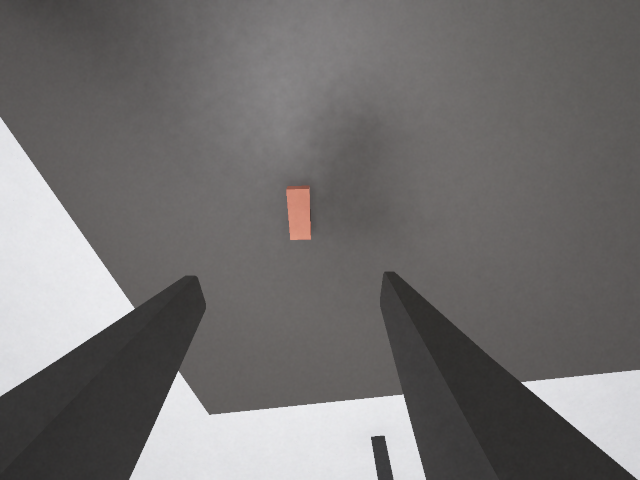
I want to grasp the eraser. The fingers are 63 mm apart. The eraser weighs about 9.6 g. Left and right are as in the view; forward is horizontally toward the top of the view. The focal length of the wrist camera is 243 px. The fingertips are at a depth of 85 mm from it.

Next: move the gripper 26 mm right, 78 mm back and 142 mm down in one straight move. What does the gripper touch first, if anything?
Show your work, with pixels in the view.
Path of the gripper's tip: [291, 289] to [334, 258]
Height above the table: 159 mm to 16 mm
Nothing is in the way.
Answer: Nothing
